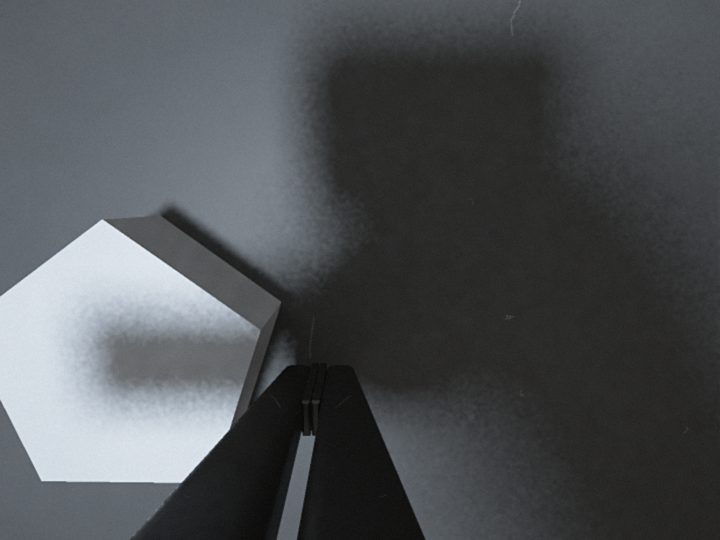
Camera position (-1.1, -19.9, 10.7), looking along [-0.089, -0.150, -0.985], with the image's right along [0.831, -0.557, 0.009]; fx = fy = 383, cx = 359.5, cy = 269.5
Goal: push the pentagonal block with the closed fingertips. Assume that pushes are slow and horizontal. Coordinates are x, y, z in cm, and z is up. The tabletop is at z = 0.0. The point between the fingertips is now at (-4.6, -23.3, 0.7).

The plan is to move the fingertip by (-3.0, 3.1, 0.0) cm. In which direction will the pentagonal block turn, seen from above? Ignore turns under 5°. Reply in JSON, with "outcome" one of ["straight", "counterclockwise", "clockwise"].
{"outcome": "straight"}

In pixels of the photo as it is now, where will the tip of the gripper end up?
(166, 345)

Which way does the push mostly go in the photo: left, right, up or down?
left

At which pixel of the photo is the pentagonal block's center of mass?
(145, 352)

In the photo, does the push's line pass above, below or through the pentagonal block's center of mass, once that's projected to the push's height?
Through it

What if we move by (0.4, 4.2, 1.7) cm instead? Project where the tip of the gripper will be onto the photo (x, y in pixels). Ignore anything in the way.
(219, 255)
